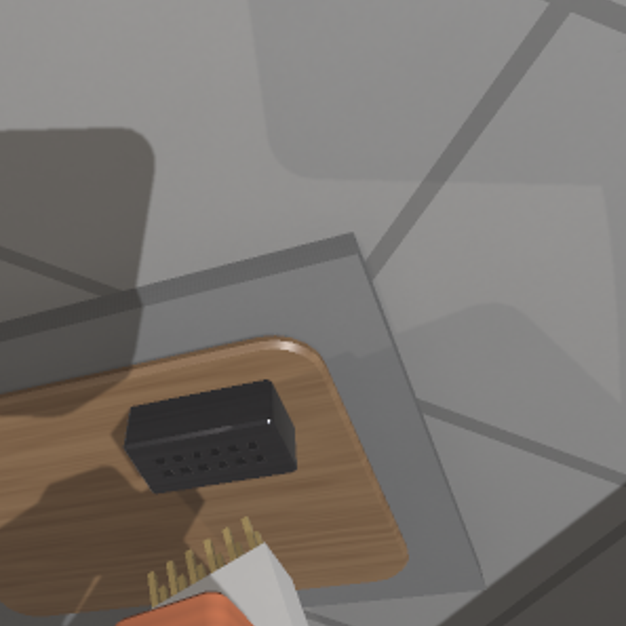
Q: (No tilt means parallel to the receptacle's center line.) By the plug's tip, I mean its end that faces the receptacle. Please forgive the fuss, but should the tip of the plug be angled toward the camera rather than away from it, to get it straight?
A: Yes
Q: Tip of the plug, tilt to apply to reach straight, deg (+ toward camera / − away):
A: 15.7°
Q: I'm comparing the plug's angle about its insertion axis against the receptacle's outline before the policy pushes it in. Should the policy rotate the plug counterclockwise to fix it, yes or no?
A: No.
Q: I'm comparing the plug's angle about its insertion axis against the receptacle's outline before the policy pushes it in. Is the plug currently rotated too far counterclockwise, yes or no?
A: Yes.
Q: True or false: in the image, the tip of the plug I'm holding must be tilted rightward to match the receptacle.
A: True
